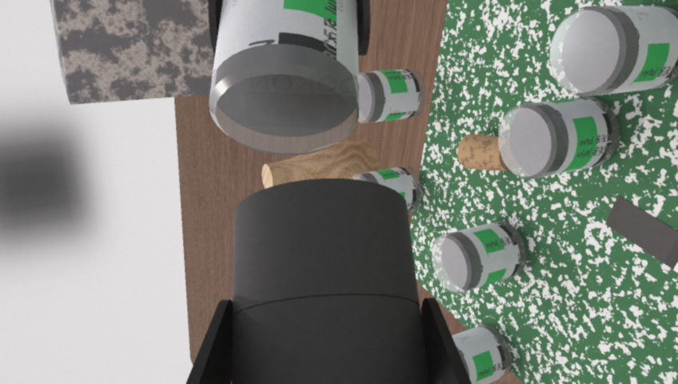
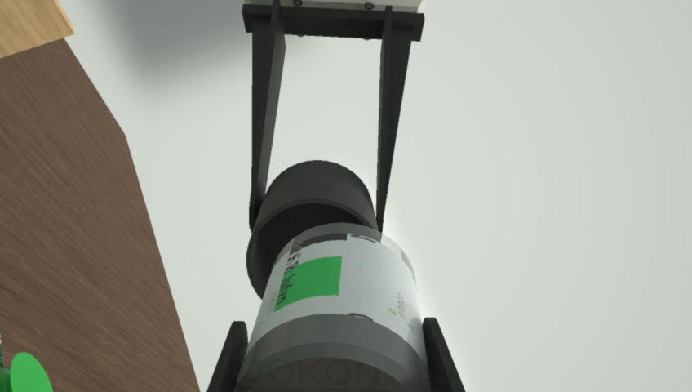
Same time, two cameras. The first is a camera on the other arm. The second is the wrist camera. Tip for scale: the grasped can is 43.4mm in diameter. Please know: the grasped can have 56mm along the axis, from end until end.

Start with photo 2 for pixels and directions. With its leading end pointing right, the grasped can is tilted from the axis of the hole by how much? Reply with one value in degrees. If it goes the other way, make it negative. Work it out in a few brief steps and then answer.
Leading end at [343, 284]
30 mm back along its center line: [337, 349]
If it were straight, that would be at [346, 342]
The difference has a component of 8.1 px left
At about 3.99 px/mm, that's 8.1 / 3.99 = 2.0 mm
Its tail end leans asin(2.0 / 30) = 4° that way, so its leading end points right
So: 4
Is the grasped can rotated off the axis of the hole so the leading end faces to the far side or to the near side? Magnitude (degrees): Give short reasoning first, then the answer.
Leading end at [343, 284]
30 mm back along its center line: [337, 349]
If it were straight, that would be at [346, 342]
The difference has a component of 7.8 px to the far side
At about 3.41 px/mm, that's 7.8 / 3.41 = 2.3 mm
Its tail end leans asin(2.3 / 30) = 4° that way, so its leading end points to the near side
So: near side, 4°
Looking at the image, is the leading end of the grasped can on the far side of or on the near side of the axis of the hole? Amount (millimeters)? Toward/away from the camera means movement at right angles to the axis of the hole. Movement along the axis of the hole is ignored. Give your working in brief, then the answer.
Photo 2: leading end at [343, 284], hole at [315, 263]
Photo 1: leading end at [284, 119], hole at [321, 214]
Let g be the gap along the axis, d the offset away from photo 2's camera, and s the offset to the right in photo 2
s ≈ 9.3 mm
In photo 2 it looks 5.9 mm out along the axis: 0.44 g + 0.9 d - 0.05 s = 5.9
In photo 1 it looks 28.2 mm out along the axis: 0.93 g - 0.36 d + 0.01 s = 28.2
Solving: g = 27.7 mm, d = -6.5 mm
So: near side, 6.5 mm
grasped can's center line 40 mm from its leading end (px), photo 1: [290, 18]
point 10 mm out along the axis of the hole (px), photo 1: [319, 182]
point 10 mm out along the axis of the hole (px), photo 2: [314, 276]
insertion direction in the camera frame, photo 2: [-0.03, -0.33, 0.94]
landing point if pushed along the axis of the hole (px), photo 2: [341, 246]
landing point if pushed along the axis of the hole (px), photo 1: [287, 207]
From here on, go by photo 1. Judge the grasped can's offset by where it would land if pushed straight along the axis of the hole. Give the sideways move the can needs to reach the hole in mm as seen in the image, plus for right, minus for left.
+9.2 mm
